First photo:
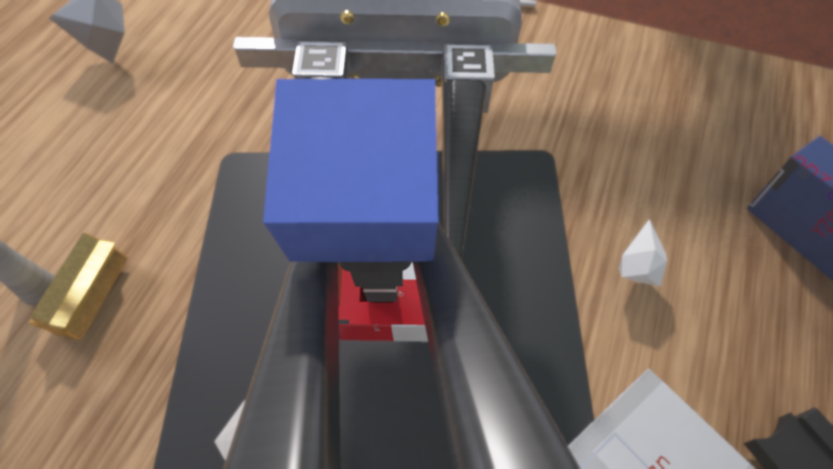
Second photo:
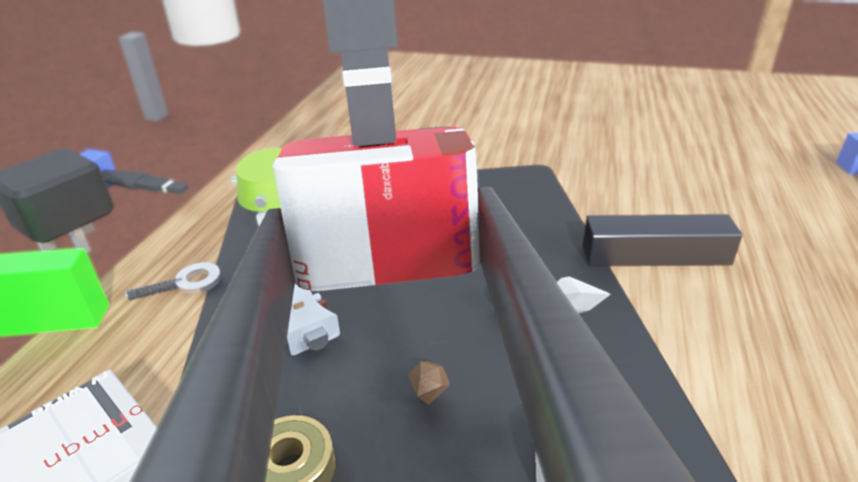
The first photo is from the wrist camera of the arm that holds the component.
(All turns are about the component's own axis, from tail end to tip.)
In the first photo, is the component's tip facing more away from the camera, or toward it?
away

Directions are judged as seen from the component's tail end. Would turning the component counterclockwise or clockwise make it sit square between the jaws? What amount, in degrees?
counterclockwise, 8°
